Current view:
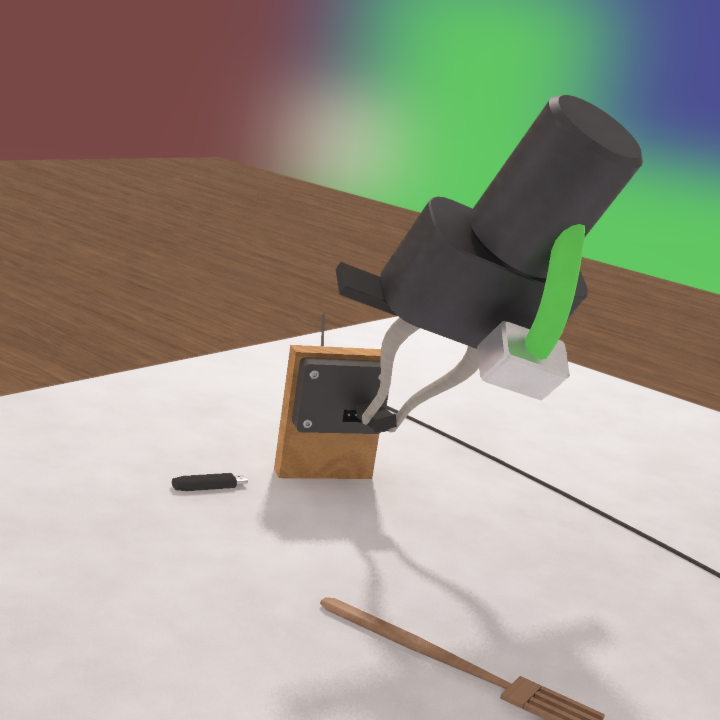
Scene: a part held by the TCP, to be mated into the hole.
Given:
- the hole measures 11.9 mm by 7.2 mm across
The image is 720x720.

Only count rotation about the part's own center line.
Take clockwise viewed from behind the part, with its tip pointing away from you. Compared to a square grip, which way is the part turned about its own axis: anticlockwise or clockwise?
anticlockwise
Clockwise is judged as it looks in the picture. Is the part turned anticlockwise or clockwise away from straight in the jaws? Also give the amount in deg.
anticlockwise, 30 degrees
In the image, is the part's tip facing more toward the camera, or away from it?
away
